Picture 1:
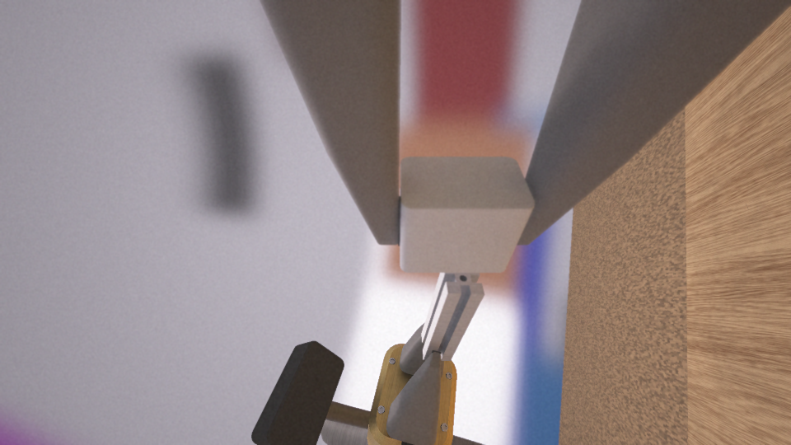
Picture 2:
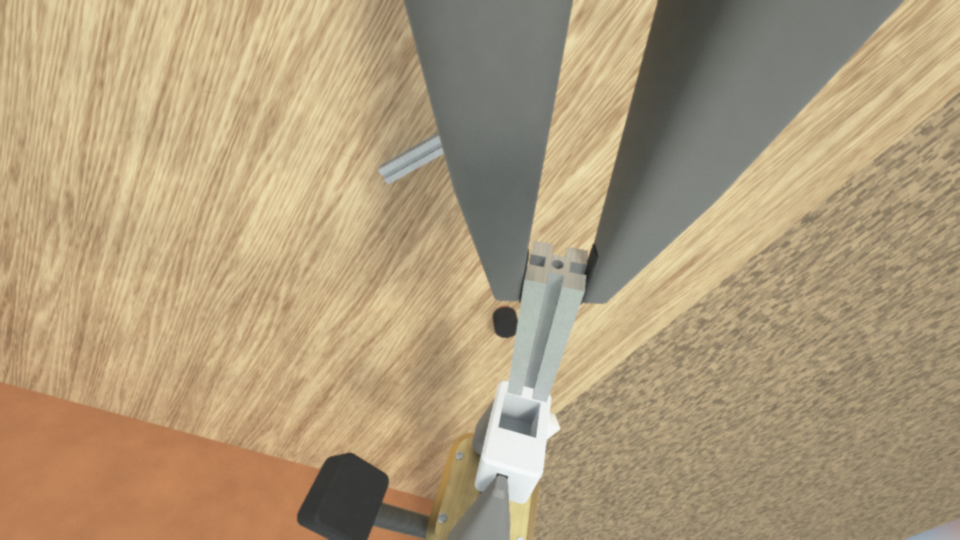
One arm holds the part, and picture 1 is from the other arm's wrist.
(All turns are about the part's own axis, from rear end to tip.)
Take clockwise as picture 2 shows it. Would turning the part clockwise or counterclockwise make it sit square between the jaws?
counterclockwise
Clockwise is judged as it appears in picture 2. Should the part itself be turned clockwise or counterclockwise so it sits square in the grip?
counterclockwise
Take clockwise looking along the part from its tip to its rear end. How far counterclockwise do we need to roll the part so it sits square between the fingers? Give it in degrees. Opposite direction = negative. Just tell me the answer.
-13
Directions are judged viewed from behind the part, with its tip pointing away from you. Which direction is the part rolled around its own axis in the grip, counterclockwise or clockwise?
clockwise
